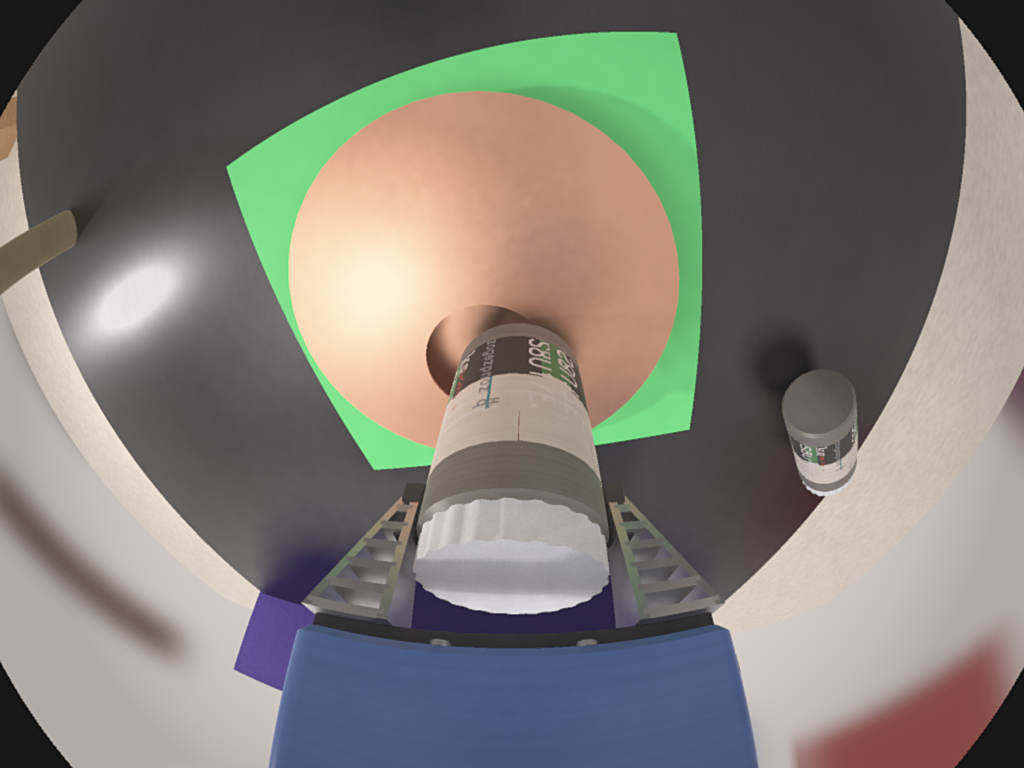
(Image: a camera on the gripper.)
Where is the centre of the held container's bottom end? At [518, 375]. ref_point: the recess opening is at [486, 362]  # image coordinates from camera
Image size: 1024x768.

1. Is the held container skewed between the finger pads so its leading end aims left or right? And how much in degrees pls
right, 1.8 degrees

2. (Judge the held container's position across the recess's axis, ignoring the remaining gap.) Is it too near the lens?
No

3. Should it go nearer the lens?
Yes

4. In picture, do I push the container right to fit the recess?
No

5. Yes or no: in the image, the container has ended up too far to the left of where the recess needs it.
No
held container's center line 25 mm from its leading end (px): [517, 407]
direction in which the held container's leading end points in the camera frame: [0.03, -0.60, 0.80]
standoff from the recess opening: 2 mm
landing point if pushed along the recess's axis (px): [518, 373]
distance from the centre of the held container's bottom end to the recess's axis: 17 mm
